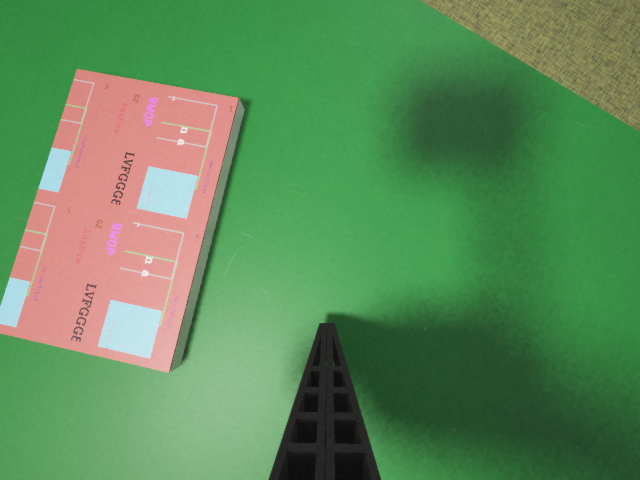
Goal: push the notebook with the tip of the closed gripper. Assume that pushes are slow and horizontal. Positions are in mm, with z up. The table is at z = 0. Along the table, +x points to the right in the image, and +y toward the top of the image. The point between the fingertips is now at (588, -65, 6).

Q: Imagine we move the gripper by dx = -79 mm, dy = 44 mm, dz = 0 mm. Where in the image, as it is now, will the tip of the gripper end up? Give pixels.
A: (161, 236)

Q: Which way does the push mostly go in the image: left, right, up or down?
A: left

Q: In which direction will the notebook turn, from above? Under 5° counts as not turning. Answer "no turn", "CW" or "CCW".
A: no turn

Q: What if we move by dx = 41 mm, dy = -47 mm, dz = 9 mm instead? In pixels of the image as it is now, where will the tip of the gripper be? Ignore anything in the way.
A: (429, 457)
